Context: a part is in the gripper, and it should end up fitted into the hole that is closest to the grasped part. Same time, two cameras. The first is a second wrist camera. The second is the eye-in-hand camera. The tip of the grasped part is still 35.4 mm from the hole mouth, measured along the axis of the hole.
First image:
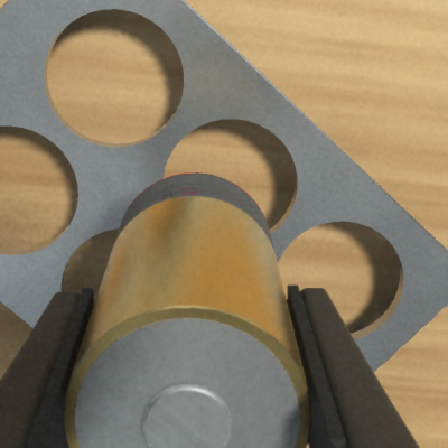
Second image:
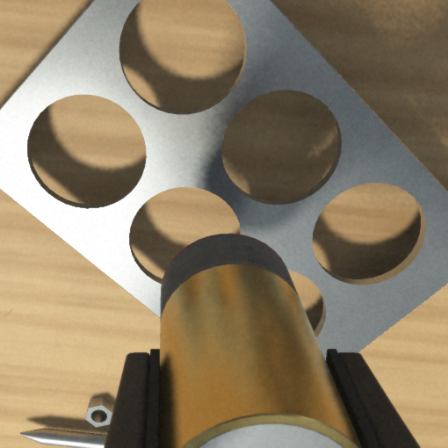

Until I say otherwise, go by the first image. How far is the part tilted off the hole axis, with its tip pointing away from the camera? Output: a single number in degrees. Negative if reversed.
0

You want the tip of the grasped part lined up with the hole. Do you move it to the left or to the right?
Right

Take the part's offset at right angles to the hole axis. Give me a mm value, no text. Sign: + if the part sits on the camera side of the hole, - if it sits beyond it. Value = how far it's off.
-2.2

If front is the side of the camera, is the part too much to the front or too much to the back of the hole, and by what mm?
Too much to the back, 2.2 mm.
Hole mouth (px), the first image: [230, 184]
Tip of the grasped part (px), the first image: [194, 246]
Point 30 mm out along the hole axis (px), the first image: [235, 225]
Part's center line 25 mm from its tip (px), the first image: [192, 298]
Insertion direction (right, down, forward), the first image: [-0.02, -0.22, 0.98]
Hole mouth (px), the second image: [185, 239]
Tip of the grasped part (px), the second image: [225, 291]
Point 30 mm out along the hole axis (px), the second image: [188, 289]
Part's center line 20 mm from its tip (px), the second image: [234, 339]
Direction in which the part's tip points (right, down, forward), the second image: [-0.01, -0.36, 0.93]
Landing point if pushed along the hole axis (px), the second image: [214, 232]
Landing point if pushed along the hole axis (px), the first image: [195, 194]
